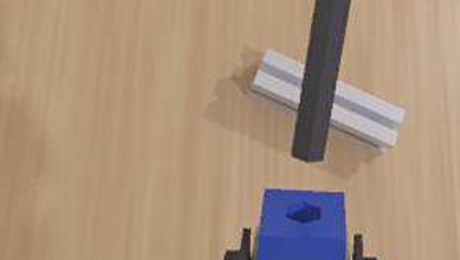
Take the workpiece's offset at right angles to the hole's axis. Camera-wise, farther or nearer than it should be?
Farther
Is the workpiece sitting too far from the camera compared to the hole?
Yes
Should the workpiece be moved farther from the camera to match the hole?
No
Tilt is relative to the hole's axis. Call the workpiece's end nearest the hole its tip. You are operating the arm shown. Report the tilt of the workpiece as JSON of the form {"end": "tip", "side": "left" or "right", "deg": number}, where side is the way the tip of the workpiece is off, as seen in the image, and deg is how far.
{"end": "tip", "side": "left", "deg": 6}
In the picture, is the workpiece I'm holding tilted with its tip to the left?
Yes
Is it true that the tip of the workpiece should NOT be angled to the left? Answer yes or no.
yes
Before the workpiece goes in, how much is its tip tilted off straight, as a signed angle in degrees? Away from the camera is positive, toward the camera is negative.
-2°
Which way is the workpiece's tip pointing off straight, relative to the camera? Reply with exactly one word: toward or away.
toward
